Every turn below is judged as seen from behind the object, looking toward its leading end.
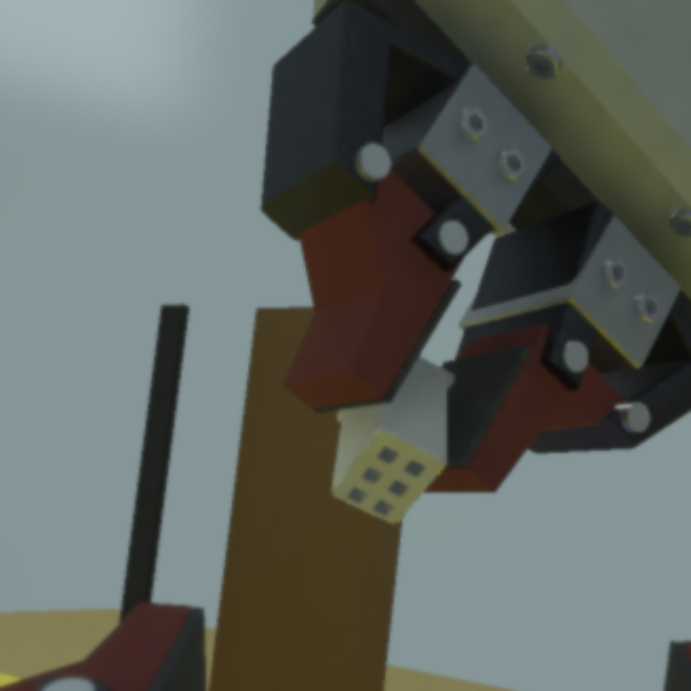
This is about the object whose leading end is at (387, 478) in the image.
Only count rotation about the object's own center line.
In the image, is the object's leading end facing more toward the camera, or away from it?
toward
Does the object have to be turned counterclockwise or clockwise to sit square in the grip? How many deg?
15° counterclockwise
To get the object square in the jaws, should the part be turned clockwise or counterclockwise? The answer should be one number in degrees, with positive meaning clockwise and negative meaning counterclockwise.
-15
